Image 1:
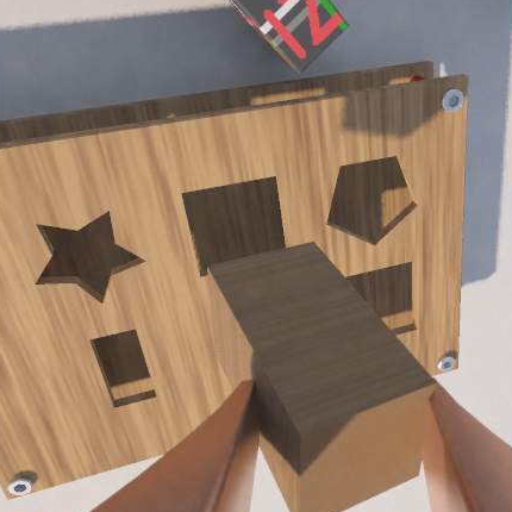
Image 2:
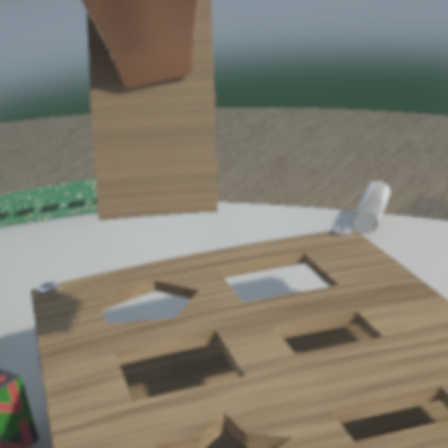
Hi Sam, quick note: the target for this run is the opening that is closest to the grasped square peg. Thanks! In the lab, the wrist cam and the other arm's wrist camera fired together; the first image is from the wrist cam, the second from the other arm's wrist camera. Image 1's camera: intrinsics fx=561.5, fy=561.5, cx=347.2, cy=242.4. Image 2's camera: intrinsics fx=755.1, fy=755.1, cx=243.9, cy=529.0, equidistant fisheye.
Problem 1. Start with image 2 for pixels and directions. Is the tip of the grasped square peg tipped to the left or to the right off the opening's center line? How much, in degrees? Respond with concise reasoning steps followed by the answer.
Tip at (153, 210)
20 mm back along its center line: (148, 113)
If it were straight, that would be at (140, 115)
The difference has a component of 8.7 px to the right
At about 5.16 px/mm, that's 8.7 / 5.16 = 1.7 mm
Its back end leans asin(1.7 / 20) = 5° that way, so its tip points to the left
Answer: Left, 5 deg
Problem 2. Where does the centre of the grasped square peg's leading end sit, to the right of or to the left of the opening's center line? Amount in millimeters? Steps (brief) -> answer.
Tip at (153, 210), opening at (176, 363)
Gap along the axis ≈ 36.3 mm
Pushed straight in, it lands at (176, 363)
Its miss has a component of 0.8 px to the left
Scale that way ≈ 4.46 px/mm
Offset = 0.8 / 4.46 = 0.2 mm
Answer: Left, 0.2 mm
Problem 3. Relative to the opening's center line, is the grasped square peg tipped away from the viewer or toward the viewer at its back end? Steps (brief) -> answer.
If it were straight, the grasped square peg would be seen about 73° from end-on
It's seen about 84° from end-on
Its back end leans 84 - 73 = 11° away from the viewer, so its tip points toward the viewer
Answer: Away
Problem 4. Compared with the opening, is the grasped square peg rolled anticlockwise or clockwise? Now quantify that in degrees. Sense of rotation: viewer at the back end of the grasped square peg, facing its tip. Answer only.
Clockwise, 5 deg
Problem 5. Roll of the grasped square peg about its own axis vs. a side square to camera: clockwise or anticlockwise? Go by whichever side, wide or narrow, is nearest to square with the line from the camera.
Anticlockwise
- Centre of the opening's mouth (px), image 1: (238, 227)
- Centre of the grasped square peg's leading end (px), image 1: (264, 297)
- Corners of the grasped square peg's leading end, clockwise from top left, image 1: (206, 266), (313, 241), (311, 324), (215, 353)
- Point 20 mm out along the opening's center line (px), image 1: (251, 262)
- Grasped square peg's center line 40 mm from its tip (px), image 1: (355, 439)
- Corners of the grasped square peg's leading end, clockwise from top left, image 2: (97, 209), (201, 201), (218, 212), (98, 221)
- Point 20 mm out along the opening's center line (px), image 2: (164, 281)
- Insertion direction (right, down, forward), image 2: [0.08, 0.75, 0.66]
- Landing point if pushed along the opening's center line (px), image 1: (238, 226)
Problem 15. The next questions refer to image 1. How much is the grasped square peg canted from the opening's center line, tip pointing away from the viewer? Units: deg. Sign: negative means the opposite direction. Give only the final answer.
-8
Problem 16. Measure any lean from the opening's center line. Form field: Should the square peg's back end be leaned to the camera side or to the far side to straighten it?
The back end should be leaned 8° to the camera side.
